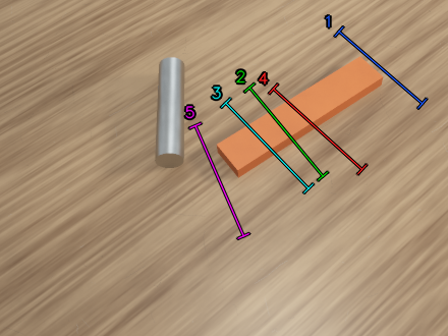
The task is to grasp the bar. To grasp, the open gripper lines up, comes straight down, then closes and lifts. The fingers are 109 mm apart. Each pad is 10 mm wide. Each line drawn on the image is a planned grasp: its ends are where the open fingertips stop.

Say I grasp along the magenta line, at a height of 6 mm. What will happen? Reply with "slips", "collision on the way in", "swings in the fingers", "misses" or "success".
misses
